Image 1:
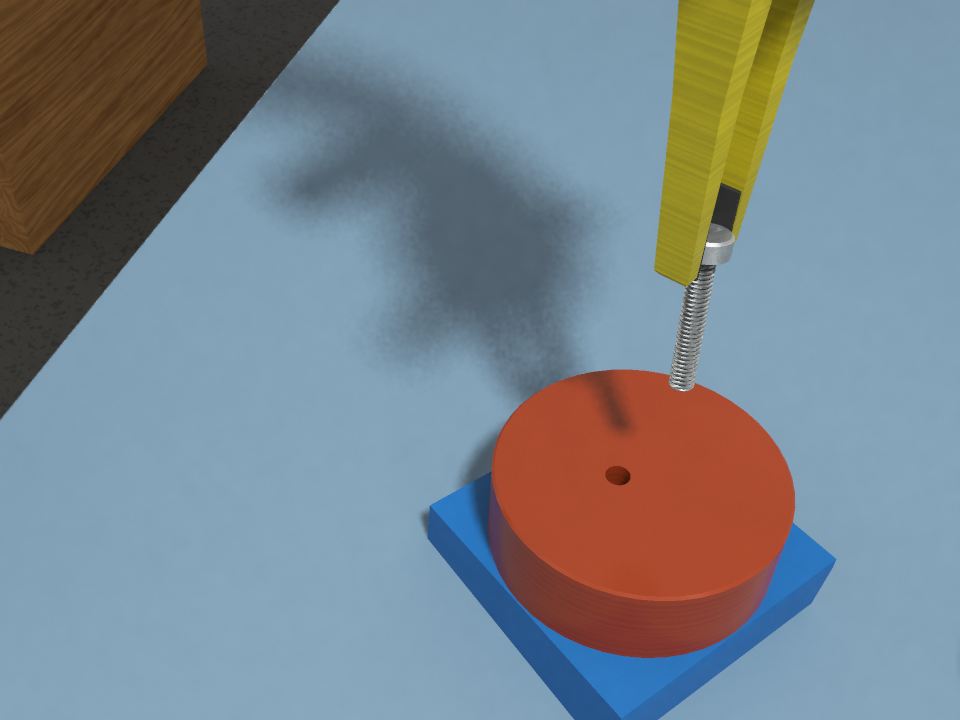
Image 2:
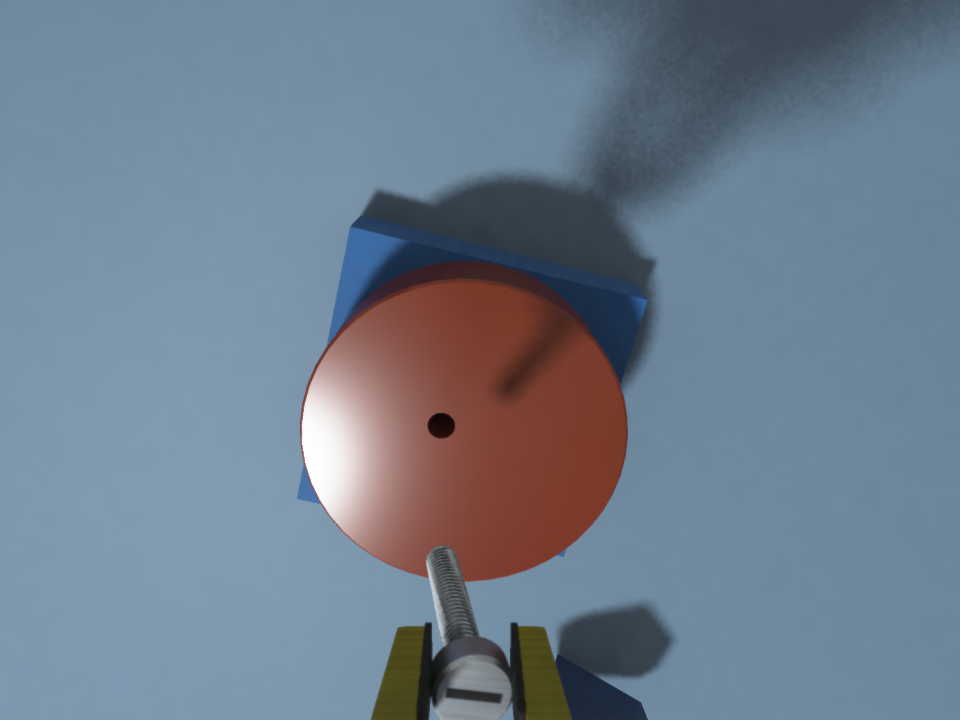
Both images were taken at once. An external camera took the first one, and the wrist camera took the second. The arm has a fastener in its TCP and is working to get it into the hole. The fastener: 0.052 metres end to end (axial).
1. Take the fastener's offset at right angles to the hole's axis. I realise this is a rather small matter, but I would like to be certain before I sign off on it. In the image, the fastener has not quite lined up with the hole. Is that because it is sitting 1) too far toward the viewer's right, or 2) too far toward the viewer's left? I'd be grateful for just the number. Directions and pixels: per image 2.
1
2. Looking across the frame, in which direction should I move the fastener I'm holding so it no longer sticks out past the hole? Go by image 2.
To the left.
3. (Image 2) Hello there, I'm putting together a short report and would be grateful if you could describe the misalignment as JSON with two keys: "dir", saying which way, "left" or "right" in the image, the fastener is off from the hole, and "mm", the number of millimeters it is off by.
{"dir": "right", "mm": 3.2}
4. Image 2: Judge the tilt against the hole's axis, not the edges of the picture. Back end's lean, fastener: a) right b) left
a
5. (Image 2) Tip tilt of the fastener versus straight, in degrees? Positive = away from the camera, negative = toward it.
+6.8°
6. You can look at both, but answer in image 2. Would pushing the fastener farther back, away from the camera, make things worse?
Yes
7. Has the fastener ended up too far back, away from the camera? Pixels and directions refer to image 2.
Yes
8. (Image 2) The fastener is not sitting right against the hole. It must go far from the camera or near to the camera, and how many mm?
Near to the camera, by 14.3 mm.
